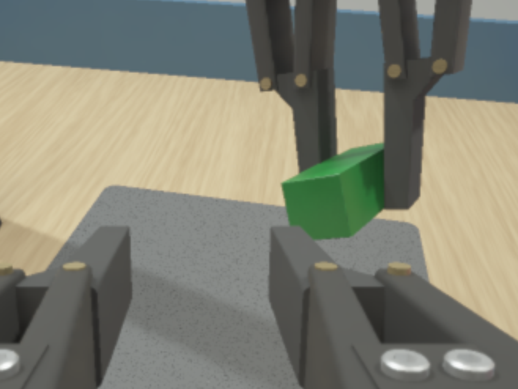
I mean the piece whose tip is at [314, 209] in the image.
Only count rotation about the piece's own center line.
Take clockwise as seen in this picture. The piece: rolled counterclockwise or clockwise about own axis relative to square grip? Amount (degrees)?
9 deg counterclockwise
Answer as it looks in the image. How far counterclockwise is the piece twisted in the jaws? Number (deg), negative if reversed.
9
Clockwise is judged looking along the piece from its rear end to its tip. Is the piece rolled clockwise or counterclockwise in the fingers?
clockwise
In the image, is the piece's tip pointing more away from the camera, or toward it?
toward
